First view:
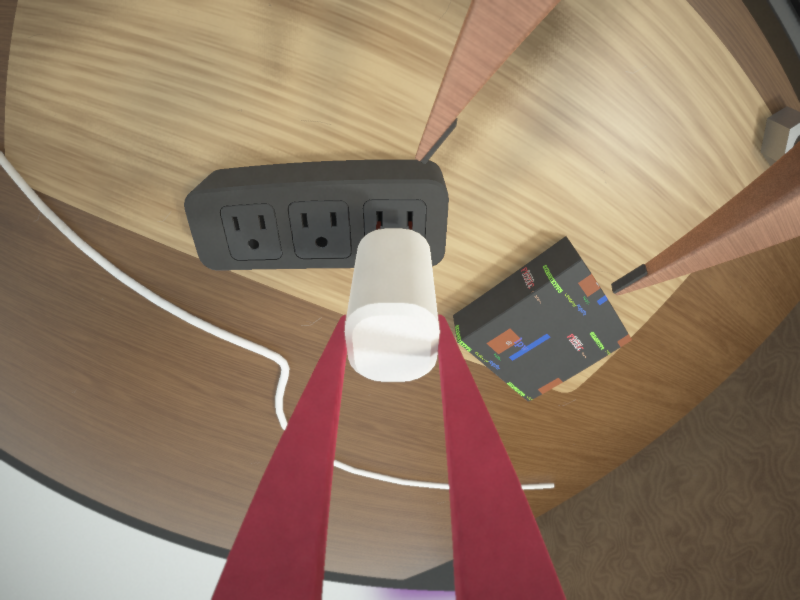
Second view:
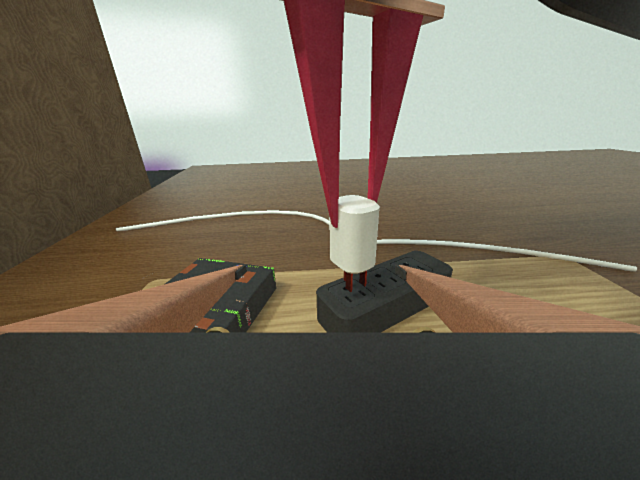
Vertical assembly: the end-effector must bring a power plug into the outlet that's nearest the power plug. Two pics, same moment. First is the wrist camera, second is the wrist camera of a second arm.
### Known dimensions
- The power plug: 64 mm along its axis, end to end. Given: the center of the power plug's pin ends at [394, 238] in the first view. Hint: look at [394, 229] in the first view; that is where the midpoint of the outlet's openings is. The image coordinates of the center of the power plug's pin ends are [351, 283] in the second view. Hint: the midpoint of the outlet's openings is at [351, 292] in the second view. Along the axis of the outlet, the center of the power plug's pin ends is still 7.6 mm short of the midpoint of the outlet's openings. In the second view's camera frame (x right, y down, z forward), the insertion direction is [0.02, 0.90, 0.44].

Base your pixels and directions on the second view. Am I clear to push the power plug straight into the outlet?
Yes. It's lined up and straight, so push it straight in.
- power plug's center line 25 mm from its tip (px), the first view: [393, 273]
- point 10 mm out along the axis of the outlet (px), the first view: [394, 241]
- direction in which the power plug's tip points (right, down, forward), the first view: [0.00, -0.62, 0.78]
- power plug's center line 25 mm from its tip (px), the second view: [352, 254]
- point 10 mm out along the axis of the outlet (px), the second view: [351, 281]
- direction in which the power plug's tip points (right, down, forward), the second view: [0.02, 0.90, 0.44]
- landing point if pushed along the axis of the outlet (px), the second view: [351, 292]
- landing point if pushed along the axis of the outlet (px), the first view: [394, 230]
